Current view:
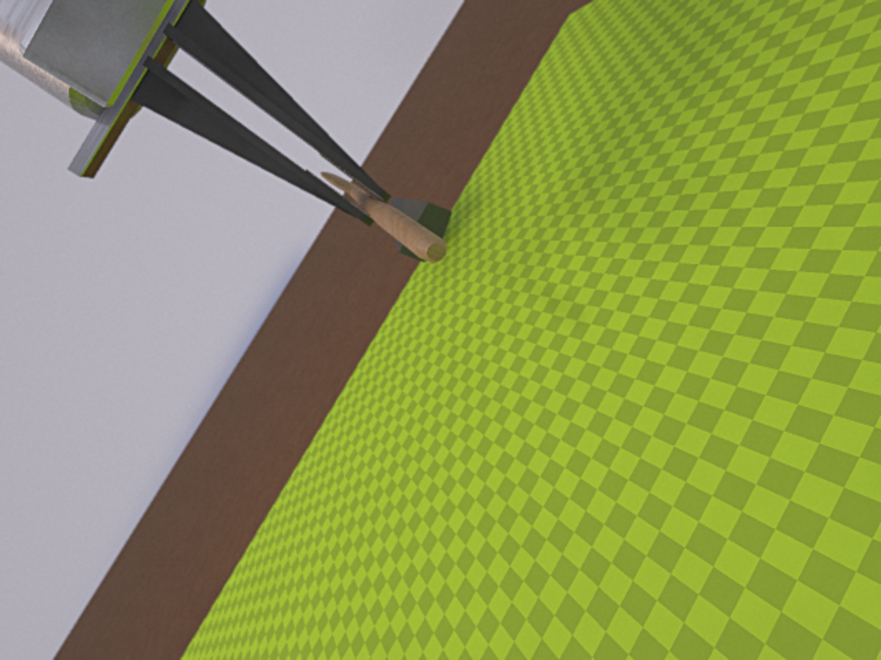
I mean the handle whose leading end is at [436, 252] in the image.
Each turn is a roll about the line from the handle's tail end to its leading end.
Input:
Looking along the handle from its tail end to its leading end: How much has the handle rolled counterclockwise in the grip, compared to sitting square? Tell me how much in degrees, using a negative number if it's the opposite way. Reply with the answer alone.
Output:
-12
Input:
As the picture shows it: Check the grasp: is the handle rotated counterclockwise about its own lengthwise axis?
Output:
Yes
